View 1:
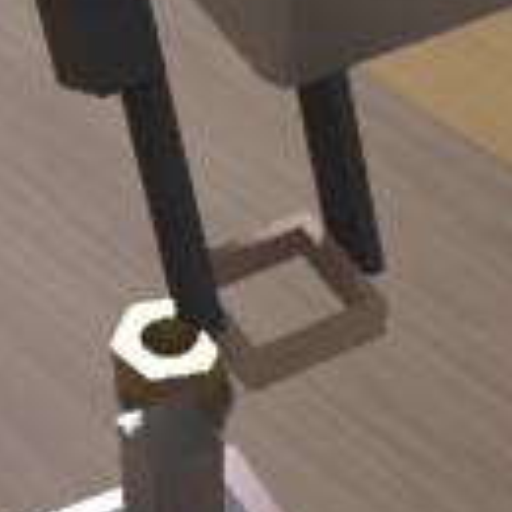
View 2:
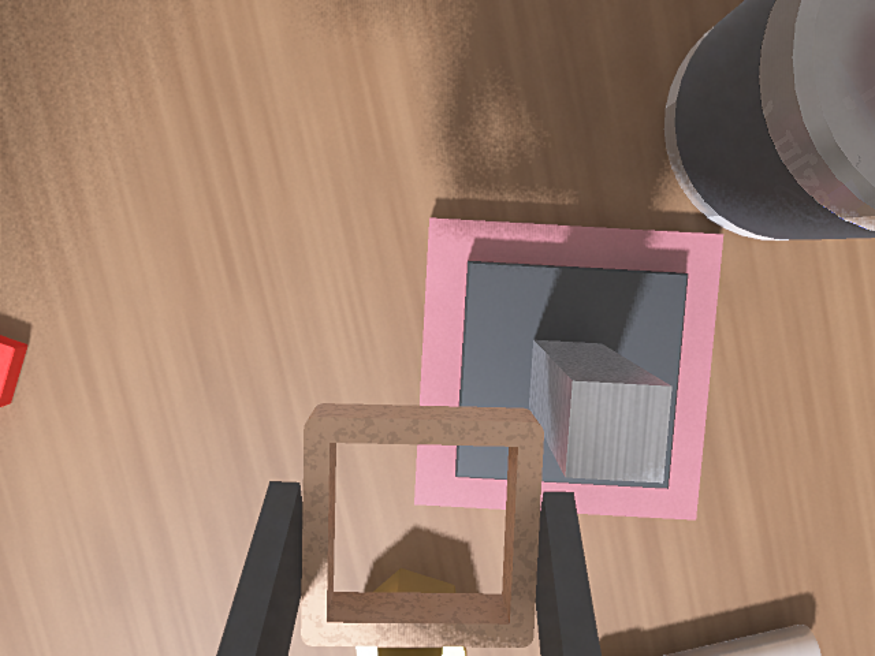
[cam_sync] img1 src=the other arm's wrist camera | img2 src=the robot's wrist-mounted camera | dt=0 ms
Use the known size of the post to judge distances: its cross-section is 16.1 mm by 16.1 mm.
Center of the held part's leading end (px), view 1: (279, 314)
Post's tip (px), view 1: (171, 431)
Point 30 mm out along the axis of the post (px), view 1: (169, 326)
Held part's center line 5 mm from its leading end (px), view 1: (279, 297)
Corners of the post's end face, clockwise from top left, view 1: (118, 418), (188, 392), (225, 444), (152, 472)
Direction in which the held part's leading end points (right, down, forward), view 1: [0.03, 0.65, 0.76]
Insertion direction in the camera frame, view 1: [-0.01, 0.67, 0.74]
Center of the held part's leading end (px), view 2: (420, 511)
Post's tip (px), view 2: (618, 432)
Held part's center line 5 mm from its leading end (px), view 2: (421, 524)
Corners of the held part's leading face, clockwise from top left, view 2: (313, 402), (533, 407), (523, 615), (310, 613)
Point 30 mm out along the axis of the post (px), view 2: (678, 496)
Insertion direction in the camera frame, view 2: [0.00, -0.11, 0.99]
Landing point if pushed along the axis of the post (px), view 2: (422, 491)
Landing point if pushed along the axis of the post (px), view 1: (278, 344)
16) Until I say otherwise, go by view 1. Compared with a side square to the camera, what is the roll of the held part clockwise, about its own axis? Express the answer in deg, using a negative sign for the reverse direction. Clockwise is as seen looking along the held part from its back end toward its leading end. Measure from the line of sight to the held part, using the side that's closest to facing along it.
-29
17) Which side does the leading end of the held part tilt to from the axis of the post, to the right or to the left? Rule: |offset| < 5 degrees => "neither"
neither
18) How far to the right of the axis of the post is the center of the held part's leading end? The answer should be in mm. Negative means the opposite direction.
+21.9
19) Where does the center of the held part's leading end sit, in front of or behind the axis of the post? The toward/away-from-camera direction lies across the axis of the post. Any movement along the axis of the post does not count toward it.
Behind
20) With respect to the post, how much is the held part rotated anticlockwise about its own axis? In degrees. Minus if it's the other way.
+1
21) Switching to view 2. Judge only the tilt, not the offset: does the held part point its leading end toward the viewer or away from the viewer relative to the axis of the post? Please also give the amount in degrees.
1 degree toward
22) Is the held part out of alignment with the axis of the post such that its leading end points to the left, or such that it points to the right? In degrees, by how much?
3 degrees left
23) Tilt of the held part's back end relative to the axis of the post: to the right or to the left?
Right
